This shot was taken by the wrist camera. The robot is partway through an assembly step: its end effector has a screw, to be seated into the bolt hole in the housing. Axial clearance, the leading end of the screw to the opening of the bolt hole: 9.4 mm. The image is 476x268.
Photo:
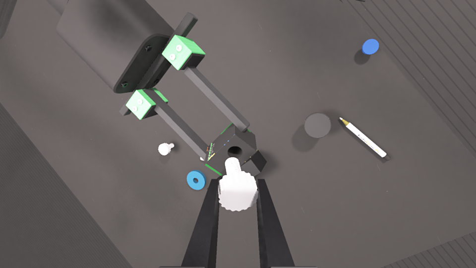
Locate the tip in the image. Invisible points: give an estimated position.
[232, 162]
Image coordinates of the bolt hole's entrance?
[235, 152]
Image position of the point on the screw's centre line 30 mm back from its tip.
[238, 194]
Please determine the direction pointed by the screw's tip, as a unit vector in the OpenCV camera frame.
[-0.15, -0.51, 0.85]
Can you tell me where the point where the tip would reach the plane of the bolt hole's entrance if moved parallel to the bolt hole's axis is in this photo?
[232, 155]
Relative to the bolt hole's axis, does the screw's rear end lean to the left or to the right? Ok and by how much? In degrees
Right, 9°
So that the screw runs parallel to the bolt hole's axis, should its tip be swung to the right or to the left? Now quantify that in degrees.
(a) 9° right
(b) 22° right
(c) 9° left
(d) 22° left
a
